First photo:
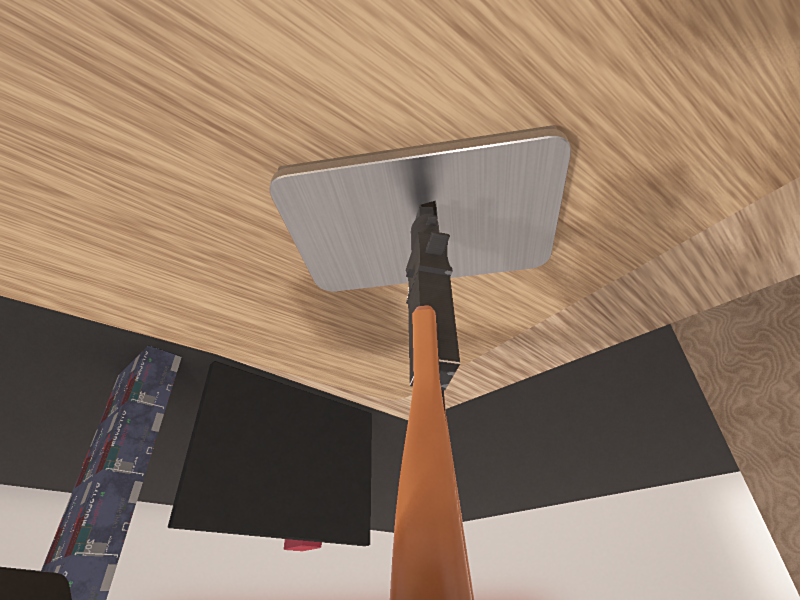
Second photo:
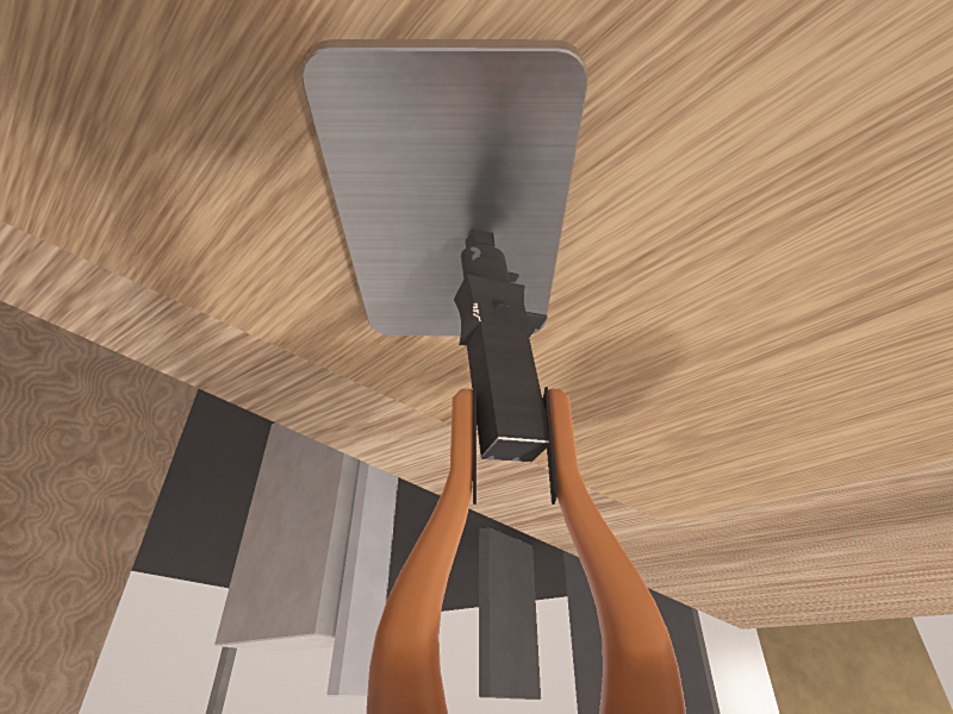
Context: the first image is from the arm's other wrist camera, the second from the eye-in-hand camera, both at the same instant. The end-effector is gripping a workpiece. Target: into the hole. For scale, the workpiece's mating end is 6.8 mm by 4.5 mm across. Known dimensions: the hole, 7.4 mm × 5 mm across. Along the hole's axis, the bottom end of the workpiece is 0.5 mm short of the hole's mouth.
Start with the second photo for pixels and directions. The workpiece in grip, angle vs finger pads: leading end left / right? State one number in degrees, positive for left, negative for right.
+6
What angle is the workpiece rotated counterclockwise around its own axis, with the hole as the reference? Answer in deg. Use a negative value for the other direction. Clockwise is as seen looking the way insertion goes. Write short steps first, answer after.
Across its leading end, its midline runs from (468, 233) to (490, 239)
Matched to the hole, that would run from (467, 237) to (491, 235)
So it's rolled about 22° clockwise
Answer: -22
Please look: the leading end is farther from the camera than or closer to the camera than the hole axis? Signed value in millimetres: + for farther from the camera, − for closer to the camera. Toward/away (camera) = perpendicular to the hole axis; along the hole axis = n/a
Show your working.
The second photo: leading end at (479, 236), hole at (481, 240)
The first photo: leading end at (423, 213), hole at (428, 210)
Let g be the gap along the axis, d the offset away from the second photo's camera, and s the offset to the right in the second photo
s ≈ -0.7 mm
In the second photo it looks -1.0 mm out along the axis: 0.67 g + 0.74 d = -1.0
In the first photo it looks -1.8 mm across the axis (right is positive): 1.0 d - 0.03 s = -1.8
Solving: g = 0.5 mm, d = -1.8 mm
Answer: -1.8
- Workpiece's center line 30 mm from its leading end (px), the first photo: (427, 276)
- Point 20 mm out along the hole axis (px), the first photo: (433, 255)
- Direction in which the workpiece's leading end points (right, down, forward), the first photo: [0.00, -0.73, 0.68]
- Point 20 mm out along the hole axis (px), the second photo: (482, 295)
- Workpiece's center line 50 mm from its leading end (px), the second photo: (506, 394)
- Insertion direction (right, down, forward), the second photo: [0.00, -0.82, 0.57]
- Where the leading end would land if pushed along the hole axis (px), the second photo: (479, 235)
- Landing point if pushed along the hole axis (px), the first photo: (423, 212)
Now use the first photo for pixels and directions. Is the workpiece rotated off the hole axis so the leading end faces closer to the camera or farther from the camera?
Farther
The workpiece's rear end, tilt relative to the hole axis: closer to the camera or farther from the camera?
Closer
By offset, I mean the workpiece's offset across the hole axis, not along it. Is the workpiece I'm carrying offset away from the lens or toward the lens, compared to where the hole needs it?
It's offset away from the lens.
